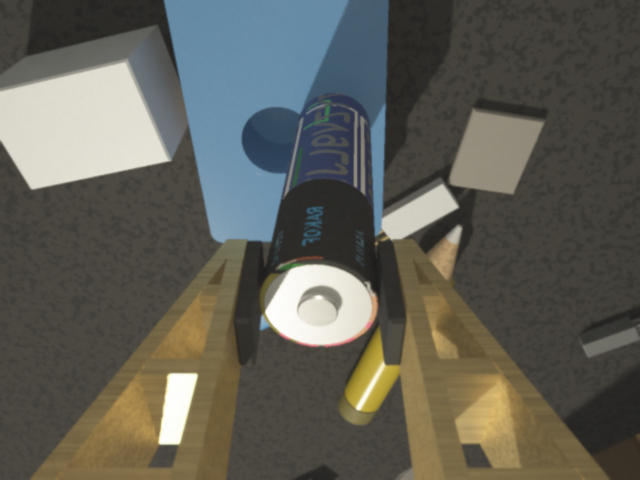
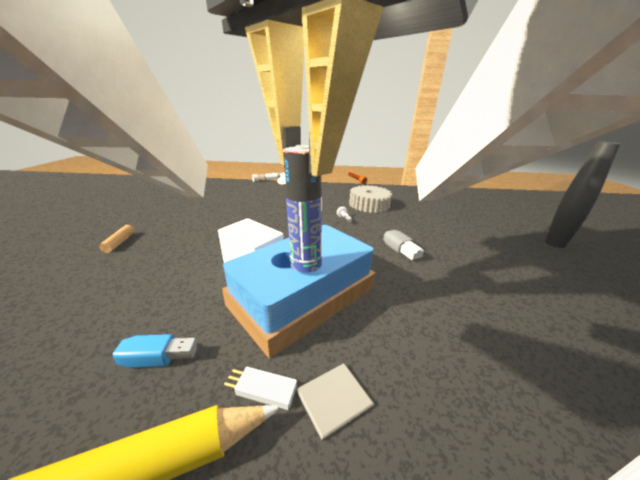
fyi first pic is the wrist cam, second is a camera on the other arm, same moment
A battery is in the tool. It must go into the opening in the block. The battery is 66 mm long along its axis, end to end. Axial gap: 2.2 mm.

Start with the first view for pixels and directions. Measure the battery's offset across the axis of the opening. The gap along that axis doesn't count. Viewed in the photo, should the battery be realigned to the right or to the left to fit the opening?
Left

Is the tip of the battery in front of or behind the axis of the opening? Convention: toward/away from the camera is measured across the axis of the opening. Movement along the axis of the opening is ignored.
In front

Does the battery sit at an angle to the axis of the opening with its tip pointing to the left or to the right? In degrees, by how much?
3° right

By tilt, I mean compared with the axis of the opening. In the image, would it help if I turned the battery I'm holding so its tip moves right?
No
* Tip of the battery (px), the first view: [333, 127]
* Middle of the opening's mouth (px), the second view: [286, 259]
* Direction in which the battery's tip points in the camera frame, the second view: [0.01, 0.90, 0.44]
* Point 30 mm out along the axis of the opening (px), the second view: [284, 215]
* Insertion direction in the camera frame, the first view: [0.00, -0.59, 0.81]
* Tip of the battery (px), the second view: [306, 264]
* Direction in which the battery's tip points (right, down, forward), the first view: [0.06, -0.59, 0.81]
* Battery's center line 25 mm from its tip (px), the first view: [329, 177]
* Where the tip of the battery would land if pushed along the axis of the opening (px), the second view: [306, 267]
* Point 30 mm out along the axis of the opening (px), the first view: [269, 203]
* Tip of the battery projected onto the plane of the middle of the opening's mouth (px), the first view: [333, 124]
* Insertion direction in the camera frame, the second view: [-0.03, 0.87, 0.48]
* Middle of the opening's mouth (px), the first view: [278, 141]
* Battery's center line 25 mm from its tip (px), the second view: [305, 225]
